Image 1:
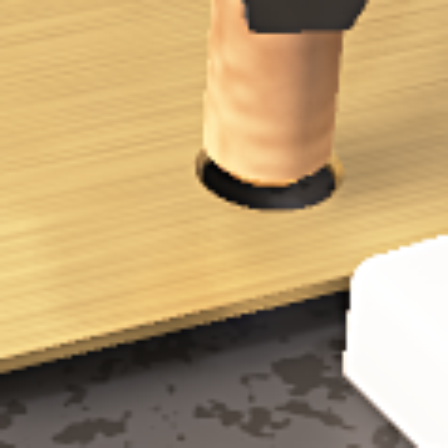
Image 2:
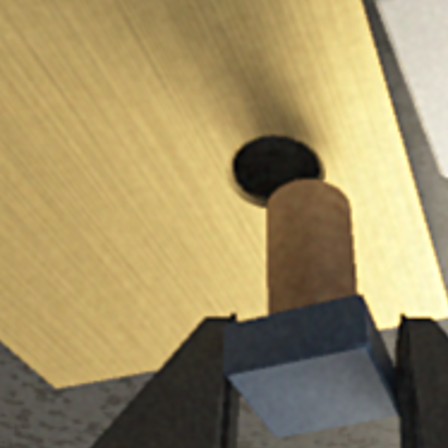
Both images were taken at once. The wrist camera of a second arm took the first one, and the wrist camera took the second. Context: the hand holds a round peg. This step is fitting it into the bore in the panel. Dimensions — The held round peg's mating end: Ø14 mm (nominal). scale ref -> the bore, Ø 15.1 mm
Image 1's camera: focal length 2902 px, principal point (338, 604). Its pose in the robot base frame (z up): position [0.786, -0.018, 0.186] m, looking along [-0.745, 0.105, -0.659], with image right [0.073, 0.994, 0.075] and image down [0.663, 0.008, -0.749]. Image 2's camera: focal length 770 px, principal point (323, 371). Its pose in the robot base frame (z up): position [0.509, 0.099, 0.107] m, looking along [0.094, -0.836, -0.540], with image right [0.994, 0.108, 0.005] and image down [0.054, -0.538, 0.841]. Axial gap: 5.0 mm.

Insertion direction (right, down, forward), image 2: [-0.01, -0.84, 0.54]
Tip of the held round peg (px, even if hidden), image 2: (308, 202)
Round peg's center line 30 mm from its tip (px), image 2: (315, 352)
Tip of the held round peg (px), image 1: (266, 158)
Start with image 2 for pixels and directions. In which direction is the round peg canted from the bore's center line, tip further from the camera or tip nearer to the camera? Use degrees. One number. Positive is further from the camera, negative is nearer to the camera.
0
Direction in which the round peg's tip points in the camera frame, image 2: [-0.04, -0.84, 0.54]
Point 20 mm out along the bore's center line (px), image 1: (281, 11)
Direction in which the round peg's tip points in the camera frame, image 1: [-0.08, 0.72, 0.68]
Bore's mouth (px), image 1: (269, 169)
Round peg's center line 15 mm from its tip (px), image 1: (275, 41)
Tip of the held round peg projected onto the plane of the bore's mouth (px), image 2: (308, 181)
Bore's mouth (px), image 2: (275, 174)
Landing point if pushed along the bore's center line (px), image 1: (263, 197)
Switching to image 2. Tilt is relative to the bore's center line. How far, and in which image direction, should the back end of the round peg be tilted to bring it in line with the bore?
2° to the left
